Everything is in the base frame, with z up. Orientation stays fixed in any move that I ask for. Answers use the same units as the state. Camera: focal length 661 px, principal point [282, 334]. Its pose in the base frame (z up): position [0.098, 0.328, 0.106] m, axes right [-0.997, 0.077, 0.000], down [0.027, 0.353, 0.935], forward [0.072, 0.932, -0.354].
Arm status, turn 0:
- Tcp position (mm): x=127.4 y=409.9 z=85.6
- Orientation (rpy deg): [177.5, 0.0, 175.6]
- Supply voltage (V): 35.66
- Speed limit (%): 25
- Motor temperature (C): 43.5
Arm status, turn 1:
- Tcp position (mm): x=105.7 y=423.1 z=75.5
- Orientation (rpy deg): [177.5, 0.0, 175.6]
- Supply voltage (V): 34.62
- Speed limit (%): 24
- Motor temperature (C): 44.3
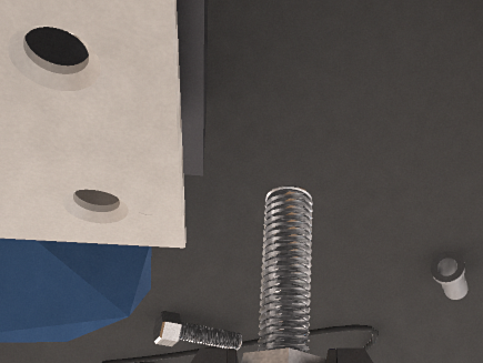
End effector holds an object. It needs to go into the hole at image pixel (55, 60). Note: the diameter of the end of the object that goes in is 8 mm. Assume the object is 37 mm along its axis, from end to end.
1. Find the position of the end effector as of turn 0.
x=127.4 y=409.9 z=85.6
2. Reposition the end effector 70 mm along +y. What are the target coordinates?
x=105.7 y=493.1 z=75.5
